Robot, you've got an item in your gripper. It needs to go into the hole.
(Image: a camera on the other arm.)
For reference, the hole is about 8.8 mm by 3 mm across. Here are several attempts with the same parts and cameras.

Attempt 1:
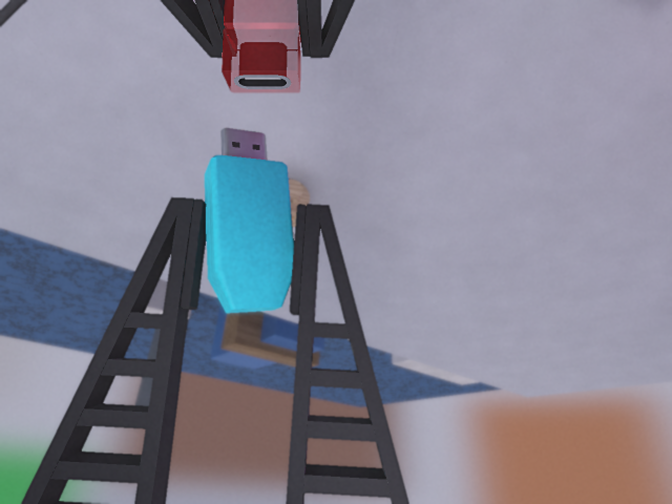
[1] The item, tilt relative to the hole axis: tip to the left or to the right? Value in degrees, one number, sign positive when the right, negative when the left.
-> -5
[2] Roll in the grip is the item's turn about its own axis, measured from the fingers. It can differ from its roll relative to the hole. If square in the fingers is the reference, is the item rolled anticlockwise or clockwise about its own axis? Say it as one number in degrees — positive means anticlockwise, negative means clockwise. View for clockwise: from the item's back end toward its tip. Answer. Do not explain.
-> -26
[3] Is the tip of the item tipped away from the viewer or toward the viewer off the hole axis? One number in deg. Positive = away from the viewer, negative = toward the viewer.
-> +6
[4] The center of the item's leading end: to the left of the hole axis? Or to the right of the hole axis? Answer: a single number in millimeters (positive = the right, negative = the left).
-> -3.2

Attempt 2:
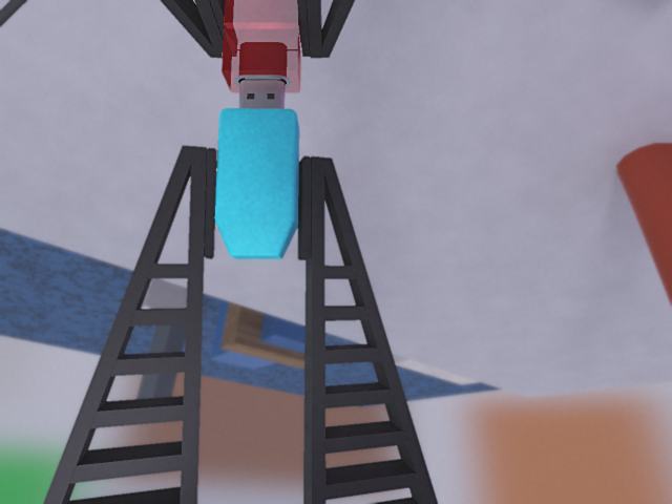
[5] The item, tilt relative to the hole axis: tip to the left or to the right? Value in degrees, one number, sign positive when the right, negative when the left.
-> 0
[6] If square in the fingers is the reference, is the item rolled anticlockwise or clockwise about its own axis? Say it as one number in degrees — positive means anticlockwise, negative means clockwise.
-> +16
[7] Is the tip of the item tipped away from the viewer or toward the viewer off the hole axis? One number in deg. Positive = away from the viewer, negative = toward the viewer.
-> 0
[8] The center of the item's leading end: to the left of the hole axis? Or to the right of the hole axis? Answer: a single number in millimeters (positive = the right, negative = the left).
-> 0.0

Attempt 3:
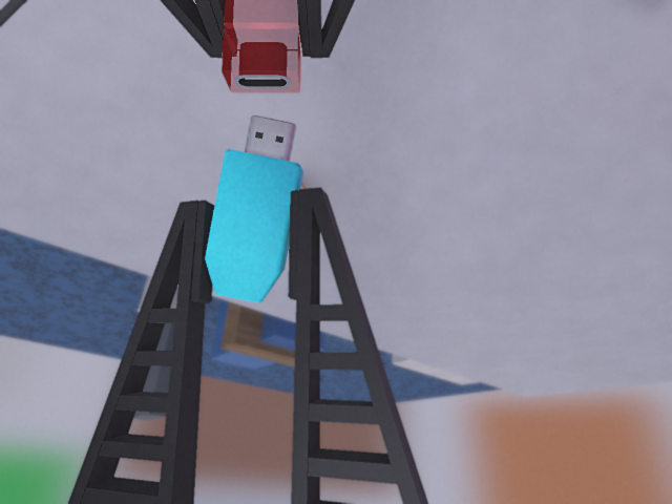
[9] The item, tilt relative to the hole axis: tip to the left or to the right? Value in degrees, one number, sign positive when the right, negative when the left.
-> +9
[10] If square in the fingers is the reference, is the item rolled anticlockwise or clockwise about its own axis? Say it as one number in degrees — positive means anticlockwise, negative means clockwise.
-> -16
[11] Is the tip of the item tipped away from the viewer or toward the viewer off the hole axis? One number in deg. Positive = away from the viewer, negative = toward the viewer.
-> -14
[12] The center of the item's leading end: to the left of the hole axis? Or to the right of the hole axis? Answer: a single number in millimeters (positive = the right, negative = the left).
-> +2.2
